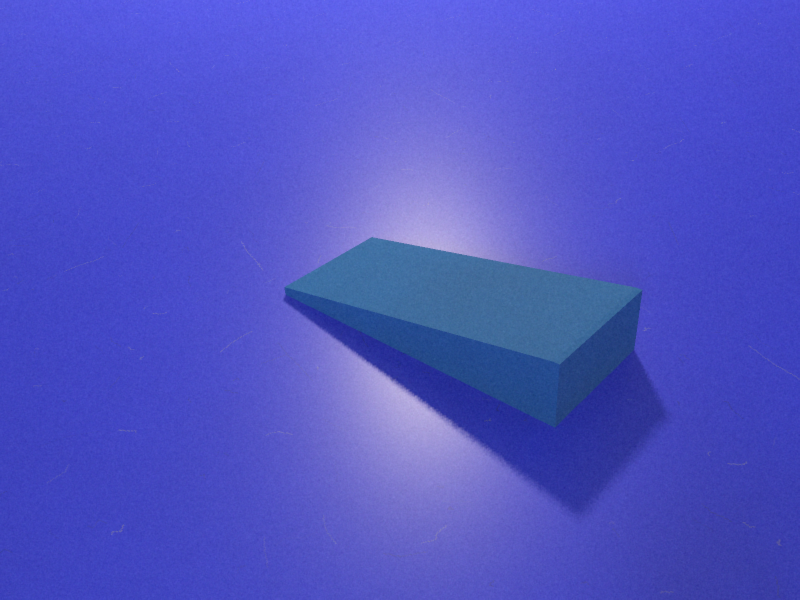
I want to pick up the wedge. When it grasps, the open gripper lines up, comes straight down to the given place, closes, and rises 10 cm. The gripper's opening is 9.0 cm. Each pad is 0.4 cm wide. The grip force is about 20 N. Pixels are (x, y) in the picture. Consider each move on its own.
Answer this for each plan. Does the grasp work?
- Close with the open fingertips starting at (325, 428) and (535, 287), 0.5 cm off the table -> Yes.
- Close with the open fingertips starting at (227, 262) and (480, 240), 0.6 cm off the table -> No.
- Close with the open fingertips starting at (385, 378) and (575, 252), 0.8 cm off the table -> Yes.
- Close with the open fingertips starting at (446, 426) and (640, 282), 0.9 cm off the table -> Yes.
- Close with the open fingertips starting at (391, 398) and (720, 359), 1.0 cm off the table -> No.
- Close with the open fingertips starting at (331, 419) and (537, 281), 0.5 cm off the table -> Yes.
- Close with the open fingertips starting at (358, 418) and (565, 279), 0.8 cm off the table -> Yes.
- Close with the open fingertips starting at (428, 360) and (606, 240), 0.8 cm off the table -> Yes.
